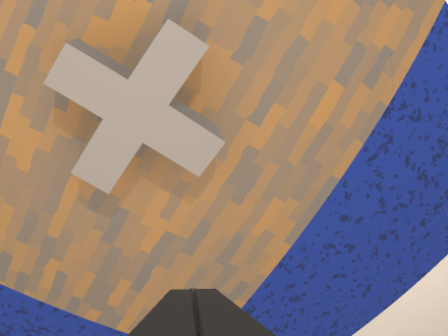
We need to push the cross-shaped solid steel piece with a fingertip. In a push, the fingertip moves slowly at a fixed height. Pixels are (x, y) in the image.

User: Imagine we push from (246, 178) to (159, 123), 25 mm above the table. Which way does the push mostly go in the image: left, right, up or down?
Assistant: left

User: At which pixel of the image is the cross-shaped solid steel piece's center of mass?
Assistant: (136, 105)

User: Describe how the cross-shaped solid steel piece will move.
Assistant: It slides along with almost no turn.
